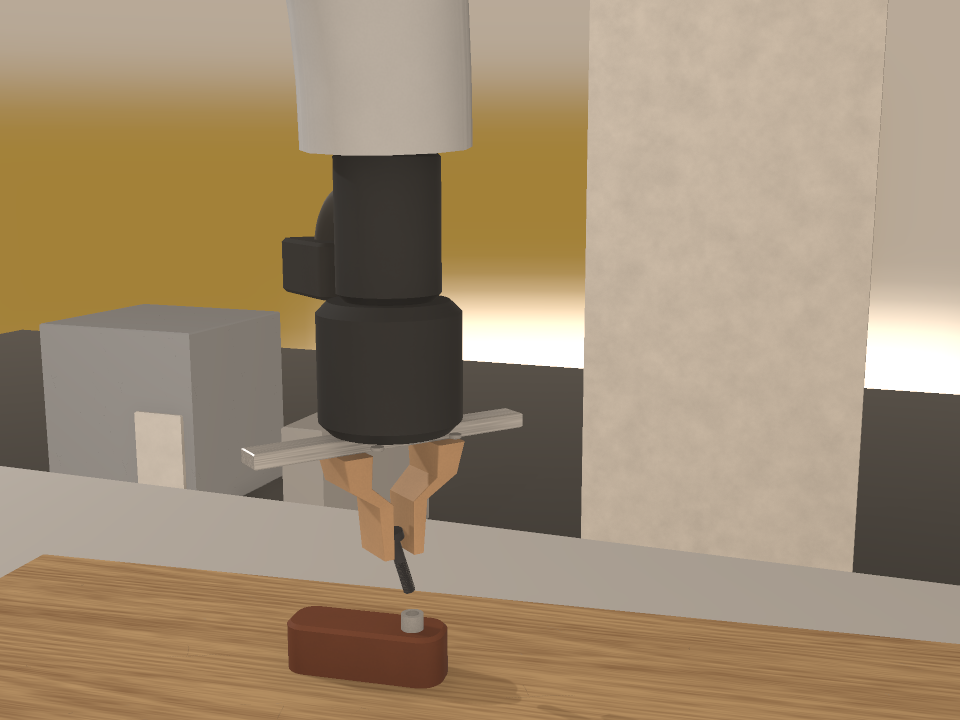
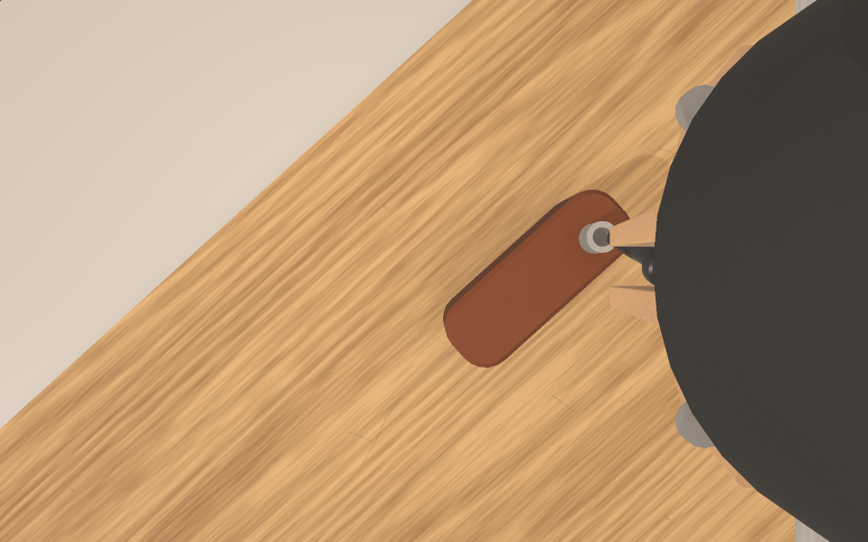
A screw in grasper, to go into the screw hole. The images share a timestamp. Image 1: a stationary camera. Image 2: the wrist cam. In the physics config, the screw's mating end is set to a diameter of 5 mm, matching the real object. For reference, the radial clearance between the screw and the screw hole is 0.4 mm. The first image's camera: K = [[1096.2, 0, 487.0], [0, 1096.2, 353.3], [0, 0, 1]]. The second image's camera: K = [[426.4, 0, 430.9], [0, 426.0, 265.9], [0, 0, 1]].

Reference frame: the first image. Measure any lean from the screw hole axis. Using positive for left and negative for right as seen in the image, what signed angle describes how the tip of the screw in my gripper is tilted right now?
-15°
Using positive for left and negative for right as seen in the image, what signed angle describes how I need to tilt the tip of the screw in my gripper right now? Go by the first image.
15°
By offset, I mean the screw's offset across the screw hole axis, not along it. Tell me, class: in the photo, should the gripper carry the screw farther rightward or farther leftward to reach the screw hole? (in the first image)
It should carry it farther rightward.
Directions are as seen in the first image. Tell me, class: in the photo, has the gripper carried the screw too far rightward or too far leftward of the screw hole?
It has carried it too far leftward.
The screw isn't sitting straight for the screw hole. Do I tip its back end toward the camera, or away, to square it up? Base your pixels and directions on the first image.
Away
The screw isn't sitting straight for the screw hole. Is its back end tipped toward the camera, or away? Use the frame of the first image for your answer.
Toward
